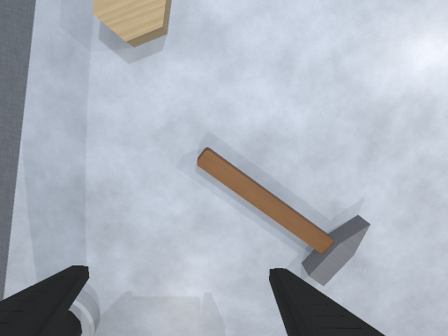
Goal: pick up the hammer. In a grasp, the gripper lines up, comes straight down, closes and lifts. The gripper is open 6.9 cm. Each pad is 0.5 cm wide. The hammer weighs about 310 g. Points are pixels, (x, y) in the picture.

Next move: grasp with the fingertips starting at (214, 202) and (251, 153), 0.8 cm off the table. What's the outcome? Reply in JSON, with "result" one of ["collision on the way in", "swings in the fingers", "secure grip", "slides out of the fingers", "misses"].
{"result": "swings in the fingers"}
